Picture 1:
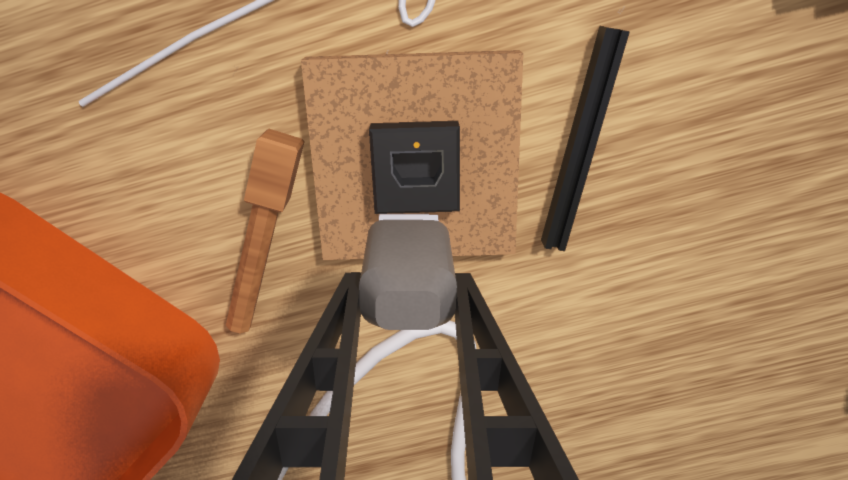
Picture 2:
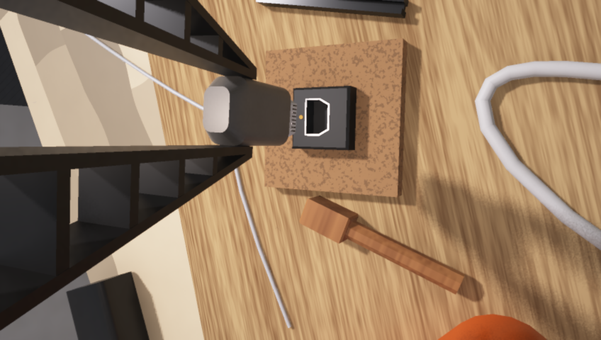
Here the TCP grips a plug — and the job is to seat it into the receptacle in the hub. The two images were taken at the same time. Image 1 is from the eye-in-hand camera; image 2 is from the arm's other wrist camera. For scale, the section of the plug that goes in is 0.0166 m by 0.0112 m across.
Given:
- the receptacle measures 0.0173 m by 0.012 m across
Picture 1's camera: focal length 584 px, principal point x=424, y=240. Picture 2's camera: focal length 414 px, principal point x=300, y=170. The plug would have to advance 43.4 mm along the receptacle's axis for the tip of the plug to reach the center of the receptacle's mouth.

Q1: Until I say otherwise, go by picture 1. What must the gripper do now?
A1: Twist the plug 3° anticlockwise, as seen from its rear end. Move the plug 3 mm to the right and 6 mm toward the viewer. Then push it straight in.
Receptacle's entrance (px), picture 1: x=417, y=169
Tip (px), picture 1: x=408, y=232
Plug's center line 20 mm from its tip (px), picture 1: x=408, y=263
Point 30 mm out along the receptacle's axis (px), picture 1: x=417, y=198
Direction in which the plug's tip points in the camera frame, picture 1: [-0.02, -0.41, 0.91]
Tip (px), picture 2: x=284, y=118
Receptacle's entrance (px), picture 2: x=316, y=117
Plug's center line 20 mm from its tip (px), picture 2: x=257, y=114
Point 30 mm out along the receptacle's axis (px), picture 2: x=288, y=113
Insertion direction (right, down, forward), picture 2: [0.45, -0.06, 0.89]
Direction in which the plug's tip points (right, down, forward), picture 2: [0.45, -0.05, 0.89]
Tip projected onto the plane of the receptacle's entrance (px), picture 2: x=326, y=122
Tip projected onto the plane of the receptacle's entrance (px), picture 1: x=410, y=184

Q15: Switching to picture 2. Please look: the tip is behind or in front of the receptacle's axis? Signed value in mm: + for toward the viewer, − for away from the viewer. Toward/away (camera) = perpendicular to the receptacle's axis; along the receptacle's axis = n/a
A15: 6

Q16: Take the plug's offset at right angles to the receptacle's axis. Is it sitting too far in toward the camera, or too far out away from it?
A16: Too far in toward the camera
